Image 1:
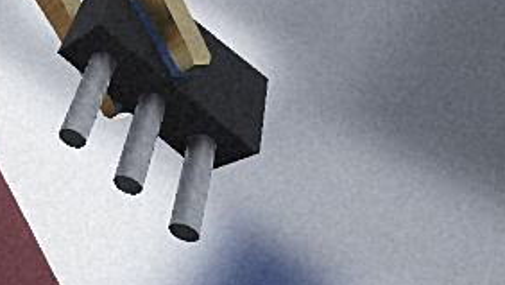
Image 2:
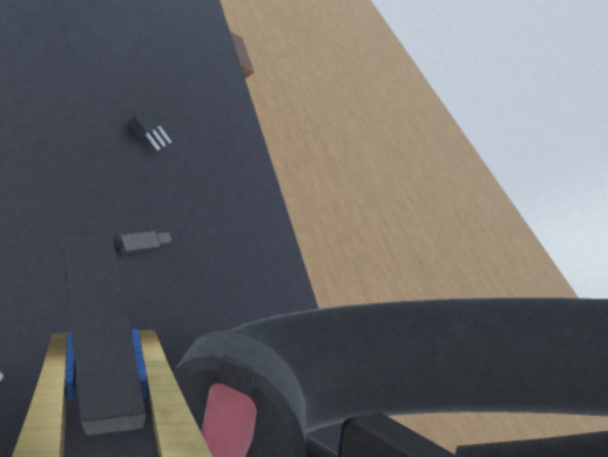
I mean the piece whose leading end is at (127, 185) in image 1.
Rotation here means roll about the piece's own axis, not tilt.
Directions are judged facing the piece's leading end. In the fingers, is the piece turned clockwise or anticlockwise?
Clockwise
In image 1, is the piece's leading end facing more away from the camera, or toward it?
Toward
